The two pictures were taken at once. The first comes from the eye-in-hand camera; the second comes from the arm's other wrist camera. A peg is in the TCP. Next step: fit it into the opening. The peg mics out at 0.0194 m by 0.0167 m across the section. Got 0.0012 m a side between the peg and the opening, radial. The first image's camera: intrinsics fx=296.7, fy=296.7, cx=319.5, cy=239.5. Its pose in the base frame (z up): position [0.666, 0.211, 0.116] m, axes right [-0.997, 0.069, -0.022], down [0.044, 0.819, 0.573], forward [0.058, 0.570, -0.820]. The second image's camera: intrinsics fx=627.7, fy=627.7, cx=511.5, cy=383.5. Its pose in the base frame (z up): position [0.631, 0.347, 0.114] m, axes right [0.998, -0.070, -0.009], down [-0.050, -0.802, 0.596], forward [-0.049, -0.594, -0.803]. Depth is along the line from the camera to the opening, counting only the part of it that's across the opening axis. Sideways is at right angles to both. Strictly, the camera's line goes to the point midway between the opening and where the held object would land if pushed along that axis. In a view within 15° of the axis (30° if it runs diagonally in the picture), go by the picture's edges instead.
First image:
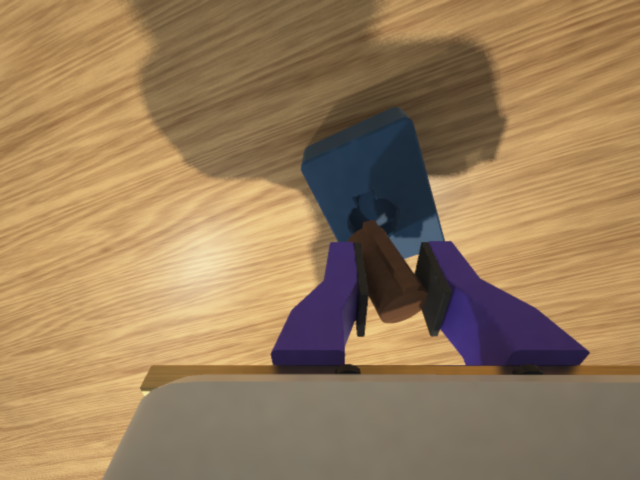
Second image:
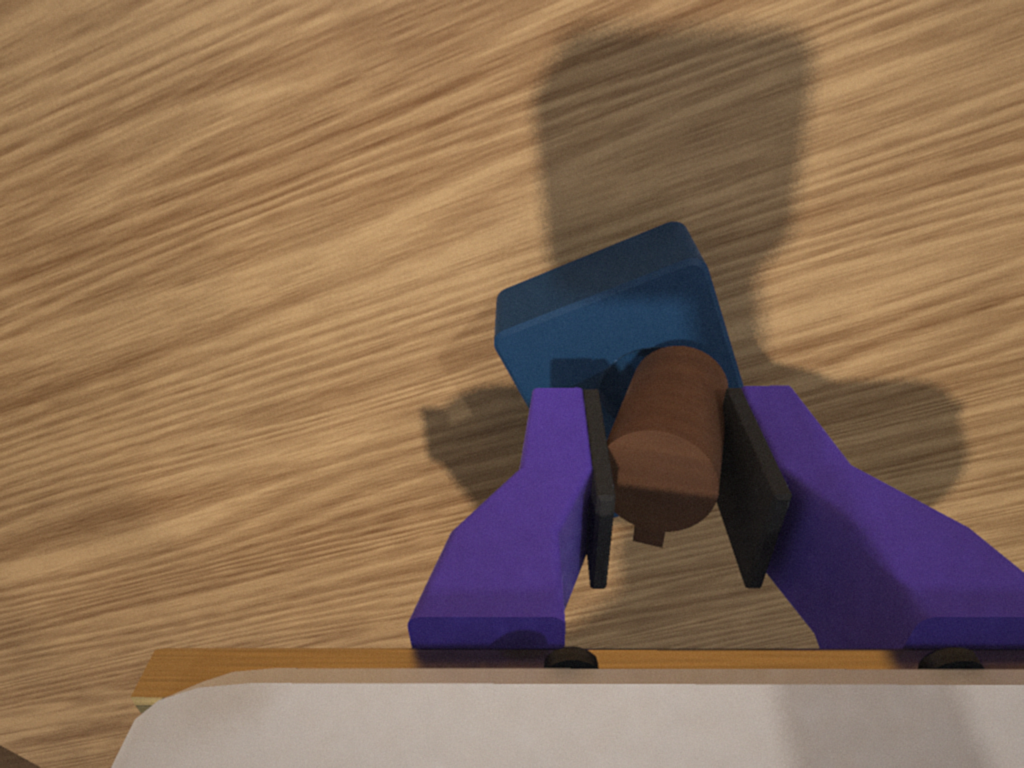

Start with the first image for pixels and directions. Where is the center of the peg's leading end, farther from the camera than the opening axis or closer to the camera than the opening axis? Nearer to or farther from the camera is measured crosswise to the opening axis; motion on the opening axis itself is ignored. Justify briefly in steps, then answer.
The first image: leading end at [365, 242], opening at [373, 220]
The second image: leading end at [679, 389], opening at [649, 391]
Let g be the gap along the axis, d the offset away from the first image's camera, and s the offset to the right in the first image
s ≈ -4.8 mm
In the first image it looks 7.4 mm out along the axis: 0.54 g + 0.84 d + 0.03 s = 7.4
In the second image it looks 0.9 mm out along the axis: 0.63 g - 0.78 d - 0.06 s = 0.9
Solving: g = 6.7 mm, d = 4.7 mm
Final answer: Farther
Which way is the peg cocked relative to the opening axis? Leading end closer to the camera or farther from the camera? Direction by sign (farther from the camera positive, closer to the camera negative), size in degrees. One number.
-14
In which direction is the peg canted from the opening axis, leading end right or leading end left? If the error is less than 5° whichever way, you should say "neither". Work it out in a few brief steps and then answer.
Leading end at [365, 242]
30 mm back along its center line: [404, 307]
If it were straight, that would be at [376, 301]
The difference has a component of 27.2 px right
At about 3.34 px/mm, that's 27.2 / 3.34 = 8.1 mm
Its back end leans asin(8.1 / 30) = 16° that way, so its leading end points left
Final answer: Left
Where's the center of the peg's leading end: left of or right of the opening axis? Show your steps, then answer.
Leading end at [365, 242], opening at [373, 220]
Gap along the axis ≈ 6.7 mm
Pushed straight in, it lands at [363, 233]
Its miss has a component of 12.4 px left
Scale that way ≈ 2.58 px/mm
Offset = 12.4 / 2.58 = 4.8 mm
Final answer: Left
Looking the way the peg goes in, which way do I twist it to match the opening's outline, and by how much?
Counterclockwise, 23°
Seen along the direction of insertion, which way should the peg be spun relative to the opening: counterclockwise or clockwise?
It should be spun counterclockwise.
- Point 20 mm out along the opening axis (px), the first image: [381, 252]
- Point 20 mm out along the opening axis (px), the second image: [669, 464]
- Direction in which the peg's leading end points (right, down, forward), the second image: [0.33, -0.43, 0.84]
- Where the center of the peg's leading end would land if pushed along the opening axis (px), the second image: [671, 367]
